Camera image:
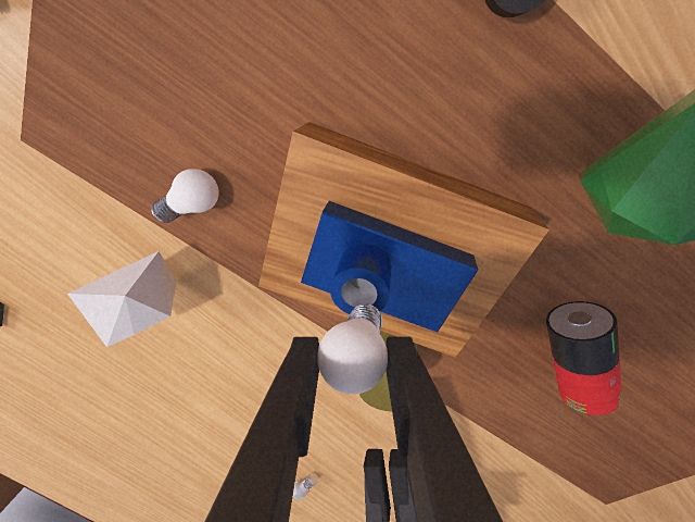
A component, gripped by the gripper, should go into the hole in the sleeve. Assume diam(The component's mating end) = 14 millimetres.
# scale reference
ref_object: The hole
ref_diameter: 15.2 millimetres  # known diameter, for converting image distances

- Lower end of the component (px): (366,318)
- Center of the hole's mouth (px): (359,293)
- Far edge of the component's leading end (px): (363,331)
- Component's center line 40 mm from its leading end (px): (345,376)
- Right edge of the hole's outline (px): (376,297)
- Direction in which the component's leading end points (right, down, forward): [0.20, -0.31, 0.93]
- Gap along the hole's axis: 4.5 mm
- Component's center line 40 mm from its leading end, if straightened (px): (352,397)
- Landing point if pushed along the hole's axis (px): (367,311)
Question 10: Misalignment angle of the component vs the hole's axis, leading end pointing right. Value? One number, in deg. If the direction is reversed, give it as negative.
5
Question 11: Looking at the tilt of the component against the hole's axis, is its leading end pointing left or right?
Right
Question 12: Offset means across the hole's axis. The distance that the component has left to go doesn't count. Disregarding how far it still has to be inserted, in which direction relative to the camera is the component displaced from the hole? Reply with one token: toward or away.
away
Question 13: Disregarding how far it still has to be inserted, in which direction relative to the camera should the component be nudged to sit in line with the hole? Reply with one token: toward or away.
toward
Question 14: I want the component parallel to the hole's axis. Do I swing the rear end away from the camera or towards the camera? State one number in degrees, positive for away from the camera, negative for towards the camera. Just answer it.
12
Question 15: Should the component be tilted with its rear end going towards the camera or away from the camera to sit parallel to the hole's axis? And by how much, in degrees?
Away, 12 degrees
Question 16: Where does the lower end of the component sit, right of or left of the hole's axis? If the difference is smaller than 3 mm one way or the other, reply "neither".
Right
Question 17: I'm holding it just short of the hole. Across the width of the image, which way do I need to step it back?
To the left.
